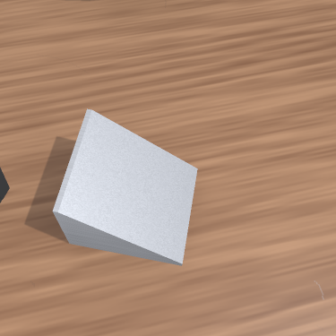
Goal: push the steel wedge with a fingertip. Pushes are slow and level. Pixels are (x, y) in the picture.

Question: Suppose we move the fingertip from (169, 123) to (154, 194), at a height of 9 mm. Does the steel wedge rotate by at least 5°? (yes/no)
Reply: yes
